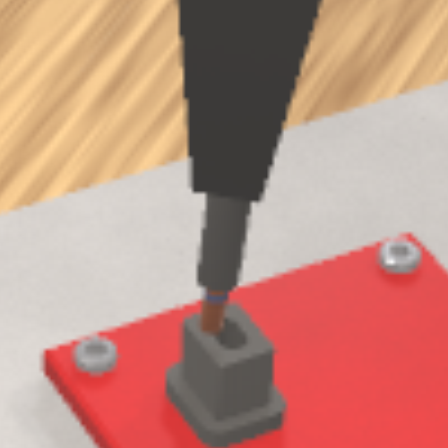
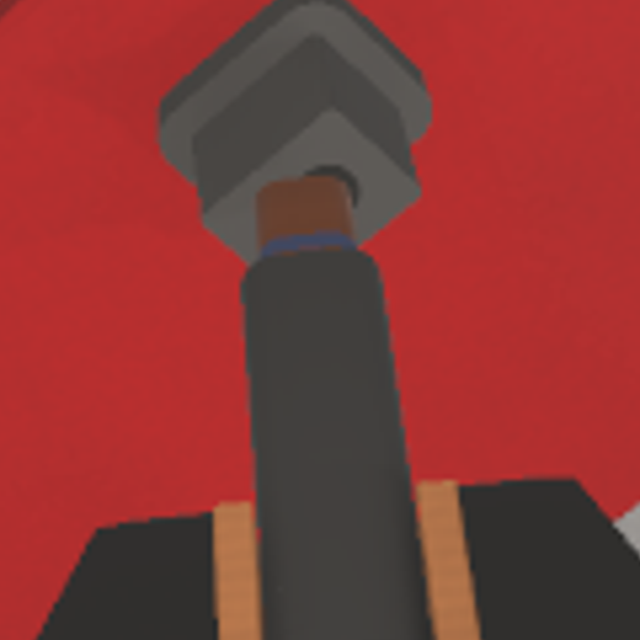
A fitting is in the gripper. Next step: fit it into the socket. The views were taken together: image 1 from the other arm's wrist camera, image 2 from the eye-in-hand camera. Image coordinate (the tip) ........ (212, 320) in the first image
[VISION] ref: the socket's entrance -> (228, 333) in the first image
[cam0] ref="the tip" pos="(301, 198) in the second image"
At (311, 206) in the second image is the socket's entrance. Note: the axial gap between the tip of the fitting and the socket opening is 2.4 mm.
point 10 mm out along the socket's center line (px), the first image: (231, 272)
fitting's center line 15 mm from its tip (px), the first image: (225, 230)
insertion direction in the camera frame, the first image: [-0.01, 0.68, 0.73]
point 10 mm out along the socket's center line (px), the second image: (330, 302)
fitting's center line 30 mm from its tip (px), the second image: (342, 573)
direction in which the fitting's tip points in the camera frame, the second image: [0.01, -0.63, 0.78]
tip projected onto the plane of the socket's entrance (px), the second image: (297, 176)
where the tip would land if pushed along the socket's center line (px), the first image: (211, 334)

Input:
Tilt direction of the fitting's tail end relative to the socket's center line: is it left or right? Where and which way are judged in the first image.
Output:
right

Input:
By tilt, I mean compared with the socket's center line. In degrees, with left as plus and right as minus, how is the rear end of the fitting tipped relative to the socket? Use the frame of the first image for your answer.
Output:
-4°

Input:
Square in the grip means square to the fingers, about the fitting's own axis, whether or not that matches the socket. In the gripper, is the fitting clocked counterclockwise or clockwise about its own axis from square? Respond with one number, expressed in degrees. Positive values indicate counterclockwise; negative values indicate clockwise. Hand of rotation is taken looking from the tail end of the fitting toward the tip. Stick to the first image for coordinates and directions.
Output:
0

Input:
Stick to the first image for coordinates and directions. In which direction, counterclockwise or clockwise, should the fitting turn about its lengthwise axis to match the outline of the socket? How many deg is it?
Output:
counterclockwise, 37 degrees

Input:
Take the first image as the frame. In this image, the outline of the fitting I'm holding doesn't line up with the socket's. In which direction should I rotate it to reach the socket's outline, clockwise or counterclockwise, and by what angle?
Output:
Counterclockwise, 37°.

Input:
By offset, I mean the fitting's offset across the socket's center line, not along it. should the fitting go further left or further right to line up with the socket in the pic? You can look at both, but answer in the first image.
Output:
further right

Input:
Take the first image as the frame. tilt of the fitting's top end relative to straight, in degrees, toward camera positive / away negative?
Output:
+3°

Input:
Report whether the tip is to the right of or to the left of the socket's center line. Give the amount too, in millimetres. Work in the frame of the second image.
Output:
left, 0.5 mm

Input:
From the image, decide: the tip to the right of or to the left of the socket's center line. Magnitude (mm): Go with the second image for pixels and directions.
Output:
left, 0.5 mm

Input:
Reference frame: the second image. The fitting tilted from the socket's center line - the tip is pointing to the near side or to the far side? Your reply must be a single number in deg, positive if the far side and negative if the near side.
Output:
-4
